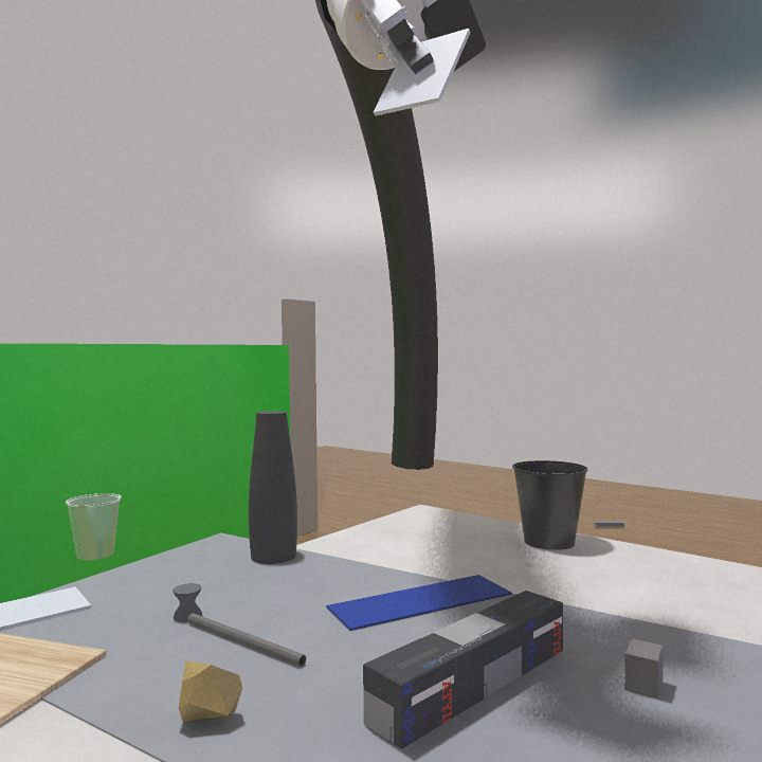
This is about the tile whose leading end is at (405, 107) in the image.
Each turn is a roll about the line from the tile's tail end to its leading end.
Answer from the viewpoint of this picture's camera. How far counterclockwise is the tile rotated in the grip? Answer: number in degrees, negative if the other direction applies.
0
